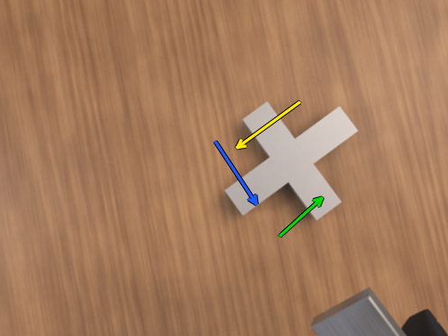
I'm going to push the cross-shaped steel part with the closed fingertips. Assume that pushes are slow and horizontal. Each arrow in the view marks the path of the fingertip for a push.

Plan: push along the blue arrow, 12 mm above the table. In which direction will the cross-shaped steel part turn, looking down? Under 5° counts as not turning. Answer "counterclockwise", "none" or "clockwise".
counterclockwise
